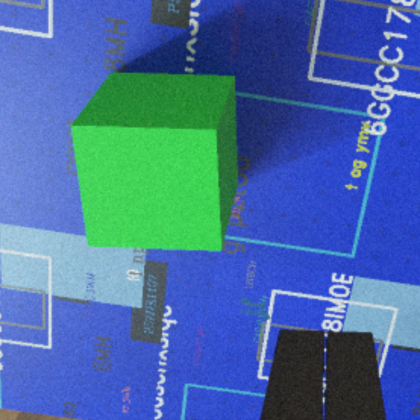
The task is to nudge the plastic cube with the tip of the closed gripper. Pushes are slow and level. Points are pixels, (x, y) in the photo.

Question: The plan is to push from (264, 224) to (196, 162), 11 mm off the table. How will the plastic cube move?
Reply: It slides along with almost no turn.
